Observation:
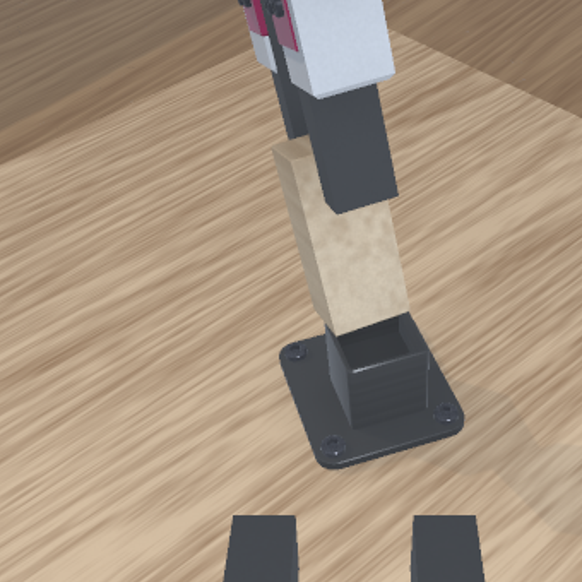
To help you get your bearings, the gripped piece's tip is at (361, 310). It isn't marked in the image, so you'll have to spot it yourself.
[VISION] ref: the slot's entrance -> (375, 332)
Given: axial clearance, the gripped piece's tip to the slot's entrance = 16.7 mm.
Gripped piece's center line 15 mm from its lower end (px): (348, 256)
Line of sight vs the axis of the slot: 45°
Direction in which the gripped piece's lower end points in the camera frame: [0.21, 0.84, 0.50]
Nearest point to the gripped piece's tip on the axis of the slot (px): (373, 287)
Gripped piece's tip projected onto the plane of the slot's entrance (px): (363, 356)
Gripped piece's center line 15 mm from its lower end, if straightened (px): (358, 265)

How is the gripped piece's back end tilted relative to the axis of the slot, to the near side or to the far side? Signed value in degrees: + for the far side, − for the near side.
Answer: +19

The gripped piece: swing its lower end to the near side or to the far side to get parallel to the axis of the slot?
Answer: Far side

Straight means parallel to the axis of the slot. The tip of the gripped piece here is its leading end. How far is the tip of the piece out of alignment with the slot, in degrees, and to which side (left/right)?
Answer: 9 degrees, right

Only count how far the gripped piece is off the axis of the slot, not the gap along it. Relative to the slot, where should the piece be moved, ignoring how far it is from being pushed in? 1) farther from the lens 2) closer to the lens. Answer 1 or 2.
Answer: 1

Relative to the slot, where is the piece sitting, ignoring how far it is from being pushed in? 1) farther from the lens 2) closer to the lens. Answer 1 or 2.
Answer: 2

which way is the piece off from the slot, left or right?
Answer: left

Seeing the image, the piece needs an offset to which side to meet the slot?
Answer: The right

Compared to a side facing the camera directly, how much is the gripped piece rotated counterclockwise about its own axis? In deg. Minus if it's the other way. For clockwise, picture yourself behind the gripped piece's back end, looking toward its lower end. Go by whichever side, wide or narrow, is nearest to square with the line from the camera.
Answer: +13
